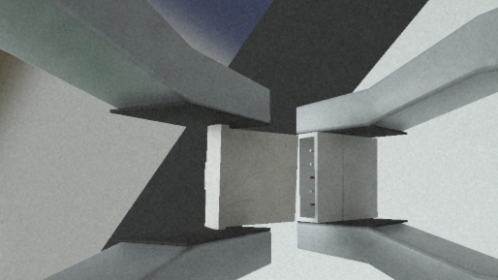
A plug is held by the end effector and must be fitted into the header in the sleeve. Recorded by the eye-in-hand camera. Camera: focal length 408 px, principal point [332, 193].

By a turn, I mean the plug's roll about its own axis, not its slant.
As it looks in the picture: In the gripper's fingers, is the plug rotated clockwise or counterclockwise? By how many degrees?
Clockwise, 5°
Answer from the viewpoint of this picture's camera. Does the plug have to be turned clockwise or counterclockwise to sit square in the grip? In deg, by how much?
Counterclockwise, 5°
